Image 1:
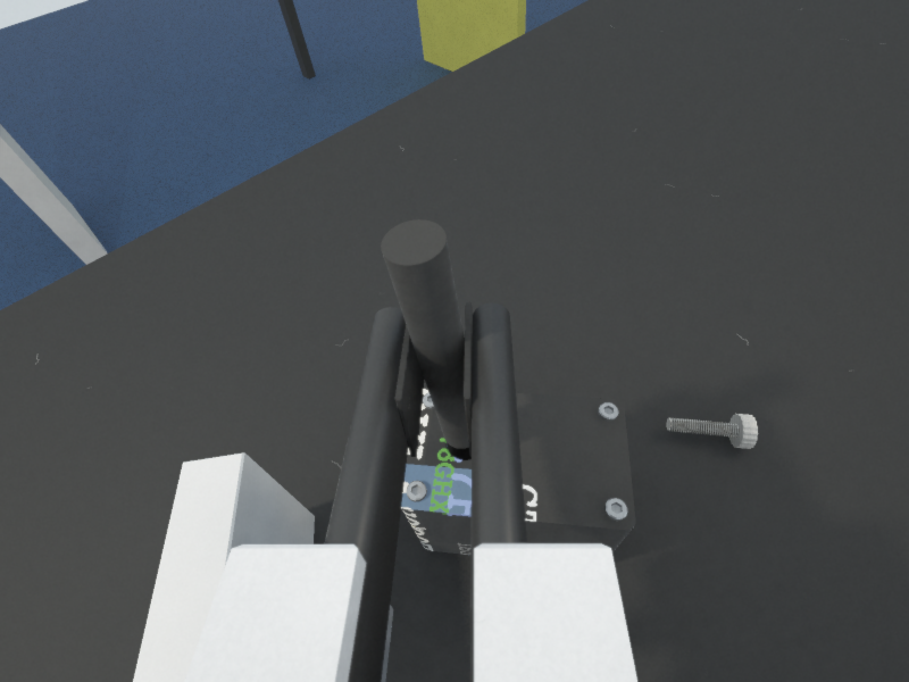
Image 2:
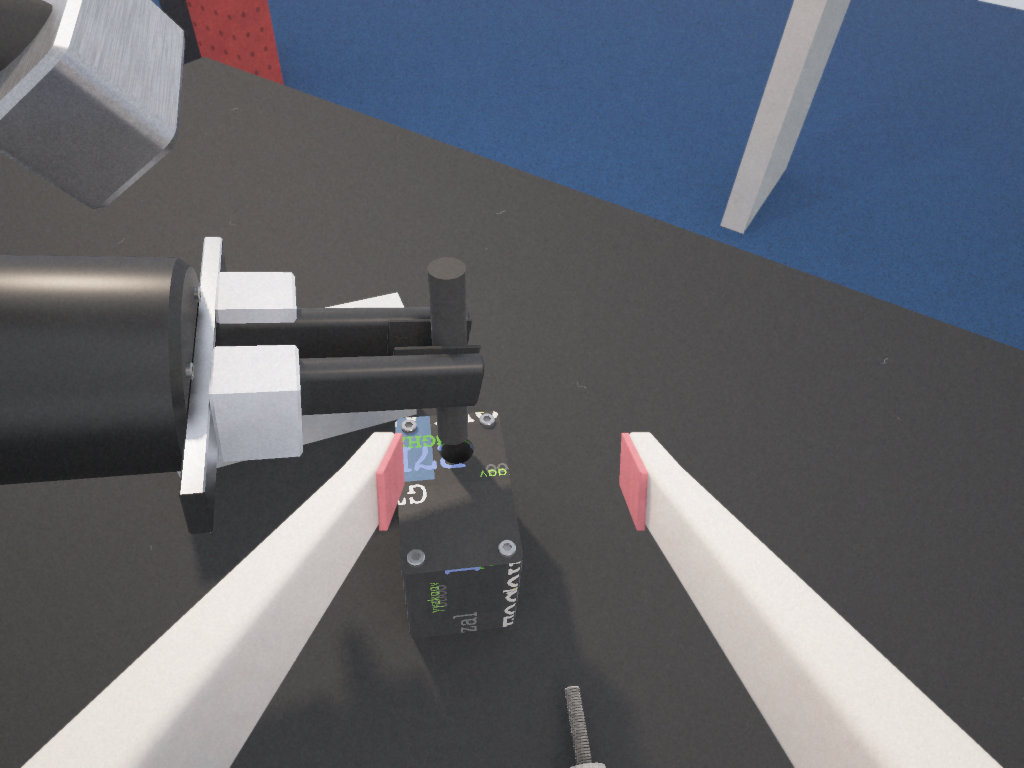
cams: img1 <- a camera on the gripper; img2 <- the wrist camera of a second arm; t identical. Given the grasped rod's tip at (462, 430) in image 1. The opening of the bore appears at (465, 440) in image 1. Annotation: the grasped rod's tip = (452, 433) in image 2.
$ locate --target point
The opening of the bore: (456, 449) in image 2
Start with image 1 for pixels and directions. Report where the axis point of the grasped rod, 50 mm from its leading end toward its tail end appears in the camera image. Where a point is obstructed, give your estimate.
(437, 334)

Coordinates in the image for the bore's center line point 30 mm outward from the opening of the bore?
(459, 395)

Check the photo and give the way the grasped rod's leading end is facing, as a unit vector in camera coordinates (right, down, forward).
[0.12, 0.58, 0.81]

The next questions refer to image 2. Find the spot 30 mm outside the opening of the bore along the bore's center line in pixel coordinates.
(456, 400)

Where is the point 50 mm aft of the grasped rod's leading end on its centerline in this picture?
(449, 336)

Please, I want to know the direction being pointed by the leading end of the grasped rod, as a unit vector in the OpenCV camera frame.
[-0.04, 0.71, 0.70]

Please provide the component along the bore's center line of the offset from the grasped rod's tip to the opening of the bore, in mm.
10.1 mm

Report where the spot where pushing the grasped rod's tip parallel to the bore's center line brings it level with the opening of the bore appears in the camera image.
(453, 449)

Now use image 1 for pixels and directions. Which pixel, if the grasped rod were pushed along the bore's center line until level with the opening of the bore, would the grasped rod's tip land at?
(464, 444)

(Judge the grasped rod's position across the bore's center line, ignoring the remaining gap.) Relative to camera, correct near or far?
Far

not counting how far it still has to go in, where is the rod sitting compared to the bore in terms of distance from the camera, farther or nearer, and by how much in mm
nearer, 1.2 mm

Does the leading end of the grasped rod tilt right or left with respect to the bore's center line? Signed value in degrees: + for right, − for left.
2

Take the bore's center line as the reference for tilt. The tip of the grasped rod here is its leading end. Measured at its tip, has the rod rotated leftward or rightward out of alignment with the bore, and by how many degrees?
Rightward, 2°

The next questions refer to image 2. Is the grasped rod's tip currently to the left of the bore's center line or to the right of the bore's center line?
left

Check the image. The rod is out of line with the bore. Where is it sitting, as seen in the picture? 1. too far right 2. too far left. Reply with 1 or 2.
2
